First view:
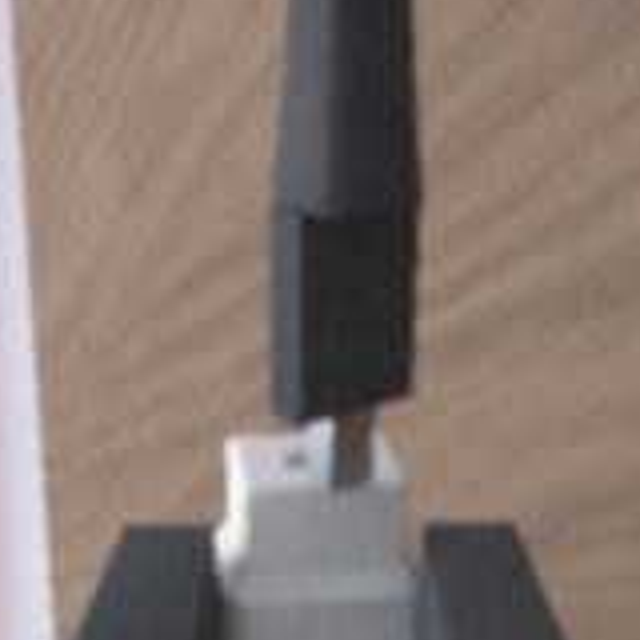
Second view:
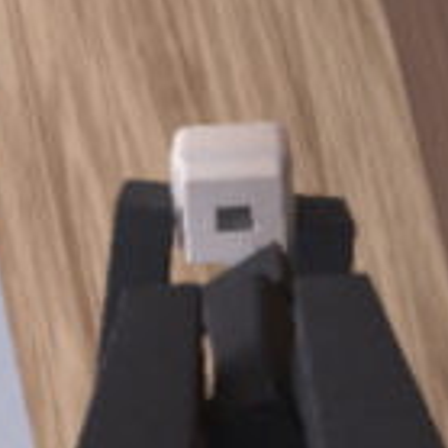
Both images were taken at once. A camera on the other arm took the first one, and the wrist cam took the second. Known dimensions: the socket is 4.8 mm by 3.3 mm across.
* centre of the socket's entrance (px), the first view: (316, 458)
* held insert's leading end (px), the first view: (340, 482)
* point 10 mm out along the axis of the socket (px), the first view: (318, 336)
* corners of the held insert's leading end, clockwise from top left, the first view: (308, 483), (351, 470), (373, 481), (330, 494)
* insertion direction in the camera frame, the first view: [-0.01, 0.87, 0.50]
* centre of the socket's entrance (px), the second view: (234, 219)
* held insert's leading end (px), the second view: (245, 258)
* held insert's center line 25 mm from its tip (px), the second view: (249, 326)
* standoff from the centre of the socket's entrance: 0.2 mm
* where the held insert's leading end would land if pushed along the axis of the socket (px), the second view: (245, 258)
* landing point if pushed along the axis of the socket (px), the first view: (340, 484)
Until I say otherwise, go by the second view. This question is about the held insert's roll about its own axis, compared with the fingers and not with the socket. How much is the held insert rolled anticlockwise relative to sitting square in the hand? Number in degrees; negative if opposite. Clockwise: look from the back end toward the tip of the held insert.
29
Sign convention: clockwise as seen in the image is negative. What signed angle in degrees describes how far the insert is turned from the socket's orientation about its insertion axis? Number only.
29
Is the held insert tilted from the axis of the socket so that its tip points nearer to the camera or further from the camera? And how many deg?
0°
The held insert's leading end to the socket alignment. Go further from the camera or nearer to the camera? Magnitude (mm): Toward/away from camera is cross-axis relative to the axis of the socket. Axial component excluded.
nearer, 5.1 mm
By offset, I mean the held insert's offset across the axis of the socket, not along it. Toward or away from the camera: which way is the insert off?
Away from the camera
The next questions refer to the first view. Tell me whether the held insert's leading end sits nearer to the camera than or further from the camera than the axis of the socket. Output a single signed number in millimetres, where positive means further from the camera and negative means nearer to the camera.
-4.9
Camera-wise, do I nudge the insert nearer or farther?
farther
